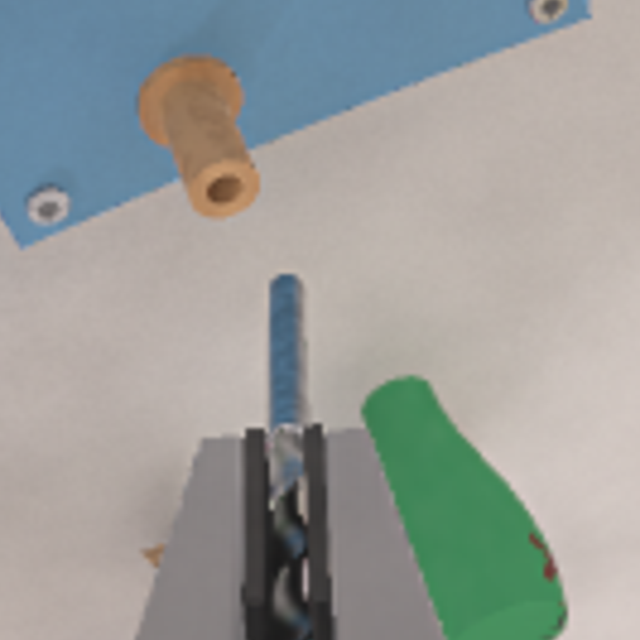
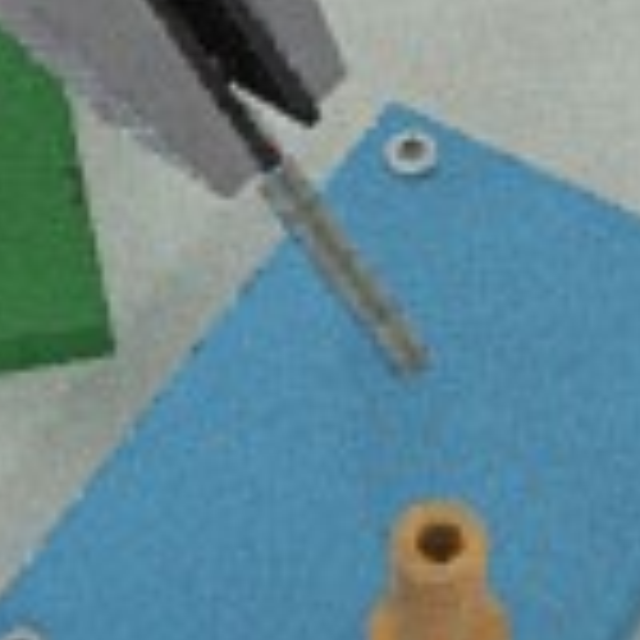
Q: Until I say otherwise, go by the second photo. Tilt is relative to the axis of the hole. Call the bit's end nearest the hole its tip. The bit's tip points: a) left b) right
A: b
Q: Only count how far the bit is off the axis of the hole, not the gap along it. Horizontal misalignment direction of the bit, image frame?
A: left
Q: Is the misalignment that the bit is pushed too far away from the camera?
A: Yes
